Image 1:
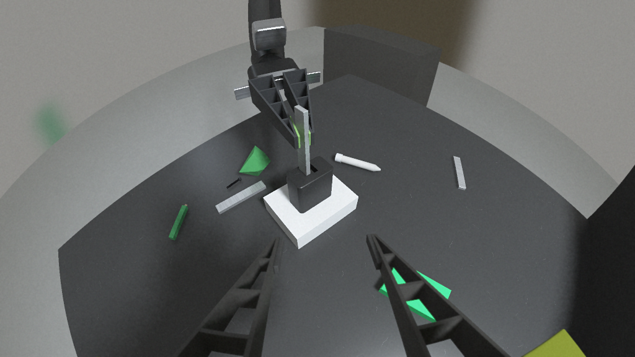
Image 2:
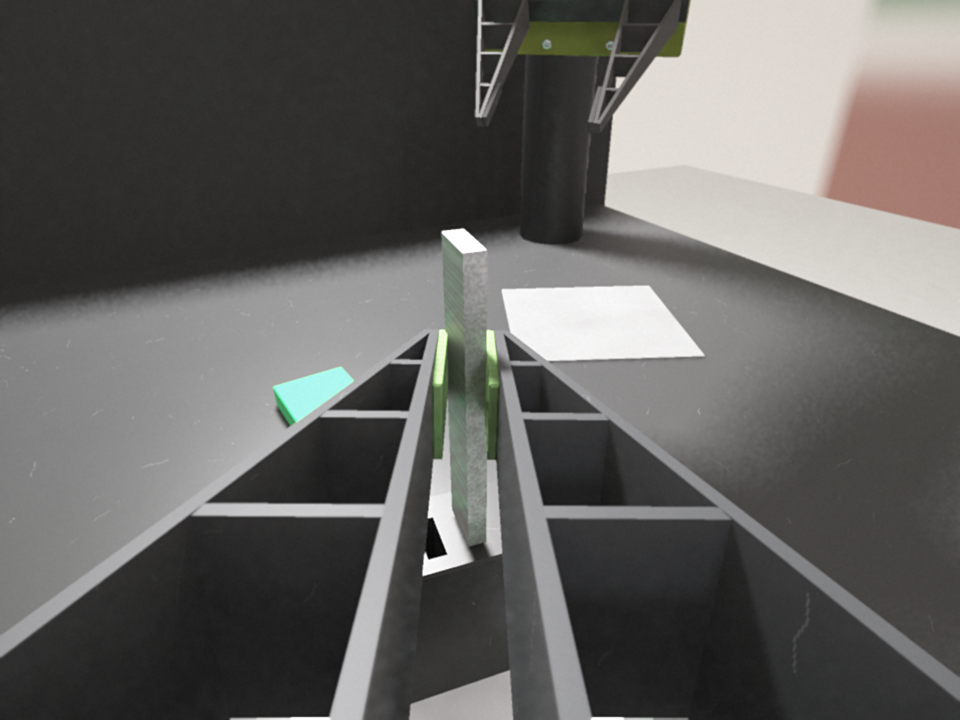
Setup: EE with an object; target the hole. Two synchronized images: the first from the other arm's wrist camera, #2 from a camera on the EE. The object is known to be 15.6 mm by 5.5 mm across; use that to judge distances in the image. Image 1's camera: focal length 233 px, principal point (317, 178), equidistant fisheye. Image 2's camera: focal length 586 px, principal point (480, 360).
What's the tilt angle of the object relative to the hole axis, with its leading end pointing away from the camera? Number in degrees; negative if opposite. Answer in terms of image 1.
-0.8

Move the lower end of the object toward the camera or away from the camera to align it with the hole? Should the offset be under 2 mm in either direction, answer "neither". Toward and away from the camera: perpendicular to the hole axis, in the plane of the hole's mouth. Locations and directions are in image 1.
away

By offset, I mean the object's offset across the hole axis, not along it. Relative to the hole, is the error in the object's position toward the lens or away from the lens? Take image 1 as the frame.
Toward the lens

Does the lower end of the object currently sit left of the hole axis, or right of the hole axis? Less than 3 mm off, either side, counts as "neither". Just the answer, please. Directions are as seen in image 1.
left

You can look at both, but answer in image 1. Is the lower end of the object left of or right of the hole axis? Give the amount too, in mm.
left, 9.7 mm

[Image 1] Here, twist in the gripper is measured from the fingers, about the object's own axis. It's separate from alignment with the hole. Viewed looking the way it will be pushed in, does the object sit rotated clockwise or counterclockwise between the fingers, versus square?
counterclockwise

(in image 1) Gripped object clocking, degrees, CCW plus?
+19.2°

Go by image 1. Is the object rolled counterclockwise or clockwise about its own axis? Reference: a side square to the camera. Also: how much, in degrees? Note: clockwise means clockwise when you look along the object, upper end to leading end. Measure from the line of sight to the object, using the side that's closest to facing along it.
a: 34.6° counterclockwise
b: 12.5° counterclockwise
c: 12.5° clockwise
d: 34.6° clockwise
a

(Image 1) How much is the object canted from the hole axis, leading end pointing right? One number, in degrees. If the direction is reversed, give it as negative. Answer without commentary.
0.5

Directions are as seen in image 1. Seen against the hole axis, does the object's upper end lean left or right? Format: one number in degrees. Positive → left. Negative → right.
0.5
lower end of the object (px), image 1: (304, 171)
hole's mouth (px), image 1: (312, 167)
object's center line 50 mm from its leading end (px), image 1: (302, 138)
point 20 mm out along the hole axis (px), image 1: (312, 156)
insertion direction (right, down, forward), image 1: [-0.01, 0.67, 0.74]
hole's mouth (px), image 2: (430, 537)
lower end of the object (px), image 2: (468, 525)
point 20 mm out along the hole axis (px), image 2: (427, 484)
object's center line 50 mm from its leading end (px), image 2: (466, 382)
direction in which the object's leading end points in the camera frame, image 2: [0.00, 0.87, 0.50]
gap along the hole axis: 1.4 mm
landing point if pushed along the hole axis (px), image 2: (468, 528)
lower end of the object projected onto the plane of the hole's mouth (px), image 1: (304, 171)

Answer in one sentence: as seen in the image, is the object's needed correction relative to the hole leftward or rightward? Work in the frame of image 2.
Its needed correction is leftward.

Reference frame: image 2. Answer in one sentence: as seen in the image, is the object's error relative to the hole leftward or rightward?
Its error is rightward.

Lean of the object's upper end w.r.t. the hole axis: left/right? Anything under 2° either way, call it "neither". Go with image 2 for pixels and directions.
neither
